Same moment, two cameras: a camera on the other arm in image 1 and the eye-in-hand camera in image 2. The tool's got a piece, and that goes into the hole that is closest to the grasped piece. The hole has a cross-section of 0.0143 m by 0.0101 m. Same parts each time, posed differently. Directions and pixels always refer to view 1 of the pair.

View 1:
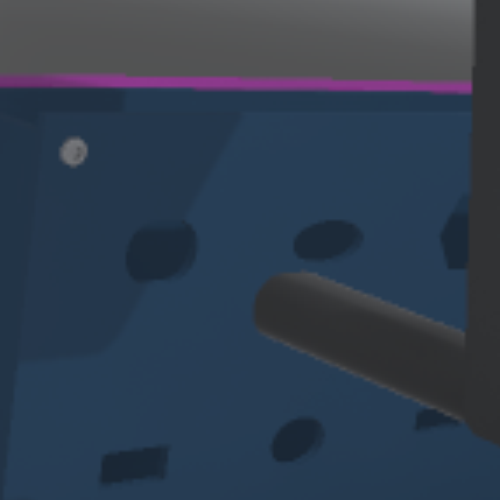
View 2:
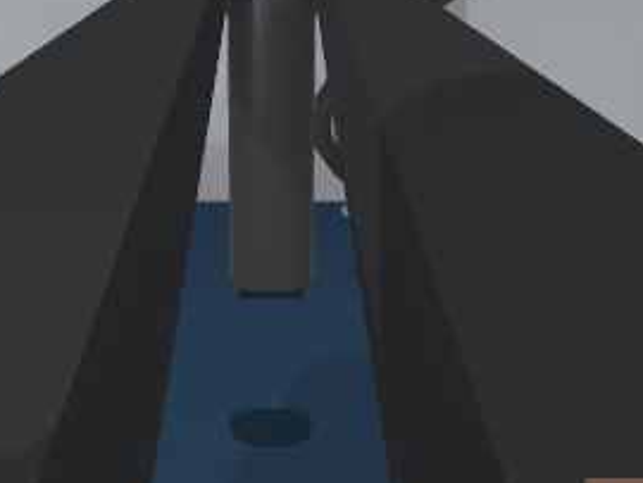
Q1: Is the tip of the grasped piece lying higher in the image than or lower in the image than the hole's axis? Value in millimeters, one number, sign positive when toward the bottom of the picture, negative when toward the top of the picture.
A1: 0

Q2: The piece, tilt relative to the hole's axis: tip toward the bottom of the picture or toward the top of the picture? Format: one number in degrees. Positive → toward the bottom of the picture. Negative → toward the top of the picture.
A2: 0.0

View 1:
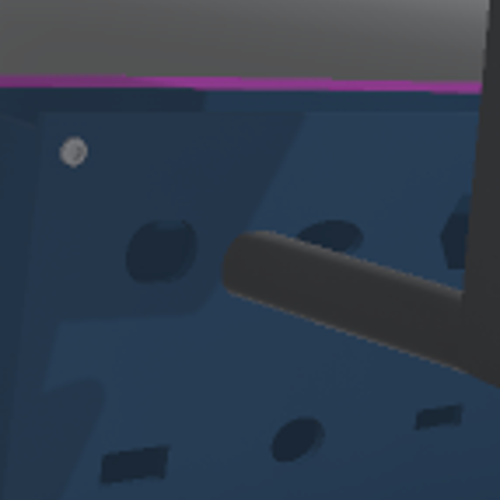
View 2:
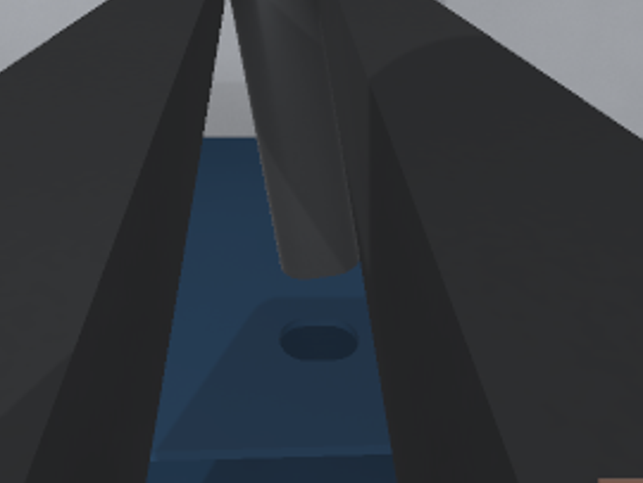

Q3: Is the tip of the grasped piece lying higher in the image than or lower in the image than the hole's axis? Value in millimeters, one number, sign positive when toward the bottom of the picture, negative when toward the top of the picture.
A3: -4

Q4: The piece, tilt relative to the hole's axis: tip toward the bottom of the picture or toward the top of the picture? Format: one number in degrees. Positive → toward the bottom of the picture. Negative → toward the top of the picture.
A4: 3.1

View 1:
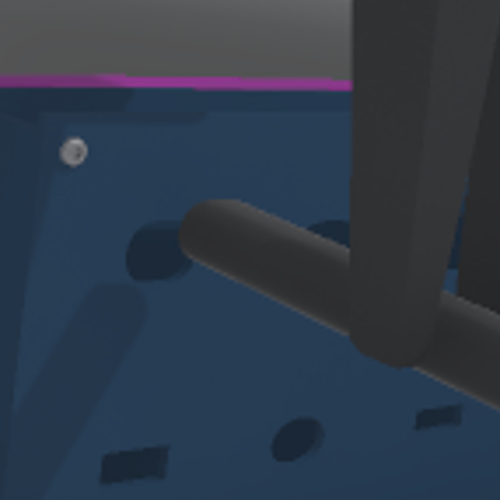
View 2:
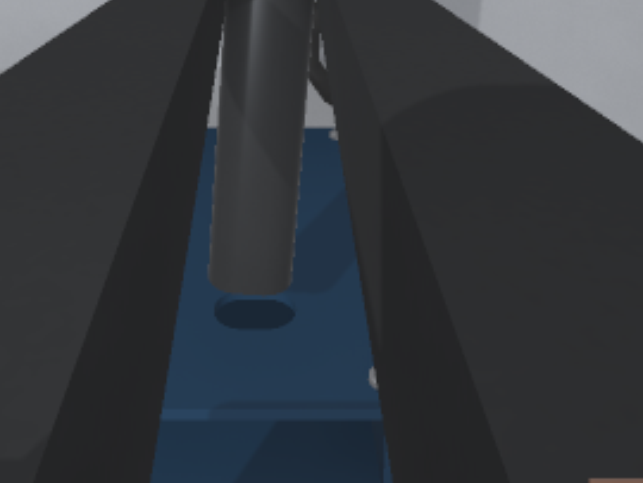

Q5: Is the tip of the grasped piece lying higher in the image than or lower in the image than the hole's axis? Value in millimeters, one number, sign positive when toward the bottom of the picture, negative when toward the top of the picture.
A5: -6

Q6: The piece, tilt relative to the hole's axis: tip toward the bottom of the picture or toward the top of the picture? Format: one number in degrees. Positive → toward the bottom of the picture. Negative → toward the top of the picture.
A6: -2.5
